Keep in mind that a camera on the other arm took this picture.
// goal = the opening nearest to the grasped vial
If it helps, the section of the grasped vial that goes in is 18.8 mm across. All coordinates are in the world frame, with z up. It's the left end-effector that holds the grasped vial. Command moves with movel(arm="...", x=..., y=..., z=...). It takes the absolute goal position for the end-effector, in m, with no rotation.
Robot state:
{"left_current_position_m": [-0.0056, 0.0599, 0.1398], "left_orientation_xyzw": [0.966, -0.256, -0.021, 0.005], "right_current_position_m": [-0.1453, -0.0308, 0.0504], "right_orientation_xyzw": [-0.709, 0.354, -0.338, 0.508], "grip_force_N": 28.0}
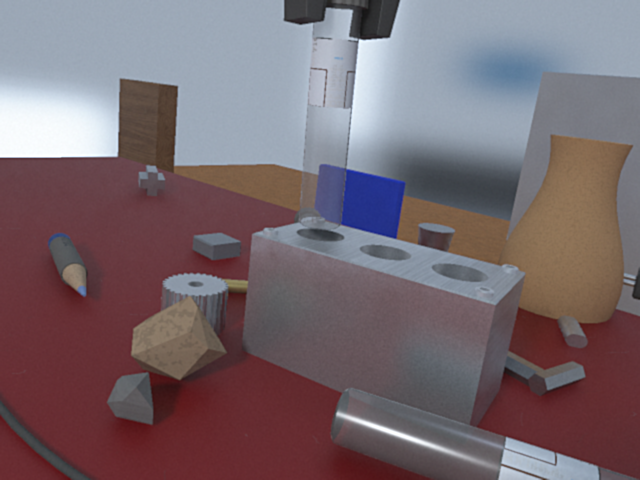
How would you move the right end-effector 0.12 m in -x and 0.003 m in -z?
movel(arm="right", x=-0.2653, y=-0.0308, z=0.0474)
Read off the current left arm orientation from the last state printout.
[0.966, -0.256, -0.021, 0.005]
